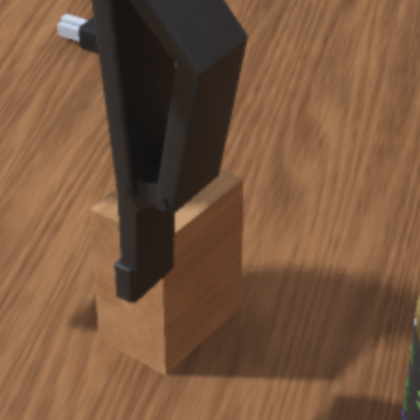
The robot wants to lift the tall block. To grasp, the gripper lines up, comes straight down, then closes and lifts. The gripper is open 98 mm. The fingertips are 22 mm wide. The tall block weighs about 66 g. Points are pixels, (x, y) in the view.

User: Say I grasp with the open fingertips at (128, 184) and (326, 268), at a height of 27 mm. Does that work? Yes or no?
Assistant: No
